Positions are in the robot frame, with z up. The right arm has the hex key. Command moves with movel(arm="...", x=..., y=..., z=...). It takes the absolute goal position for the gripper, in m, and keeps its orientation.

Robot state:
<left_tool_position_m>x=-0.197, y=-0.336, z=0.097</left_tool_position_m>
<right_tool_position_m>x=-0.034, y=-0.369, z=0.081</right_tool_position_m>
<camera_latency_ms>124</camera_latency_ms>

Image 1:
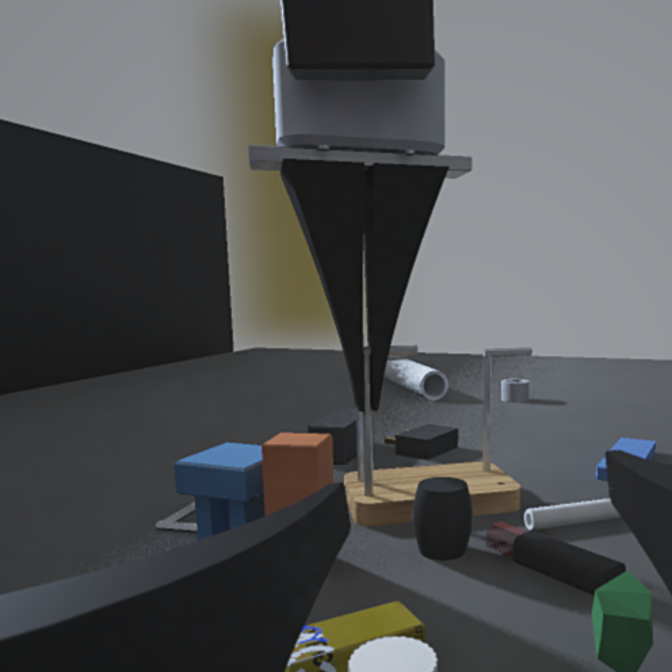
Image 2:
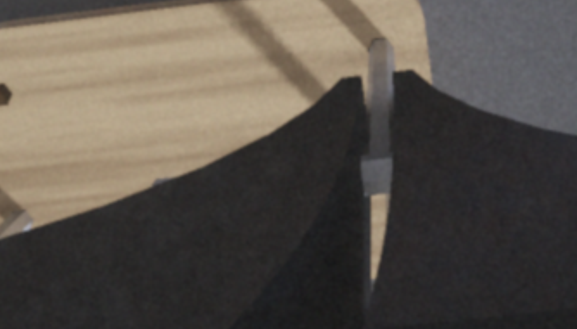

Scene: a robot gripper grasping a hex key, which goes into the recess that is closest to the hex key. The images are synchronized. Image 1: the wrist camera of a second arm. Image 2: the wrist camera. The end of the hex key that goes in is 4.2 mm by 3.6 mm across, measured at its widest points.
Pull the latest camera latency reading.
124 ms

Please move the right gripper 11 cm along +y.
movel(arm="right", x=-0.034, y=-0.259, z=0.081)
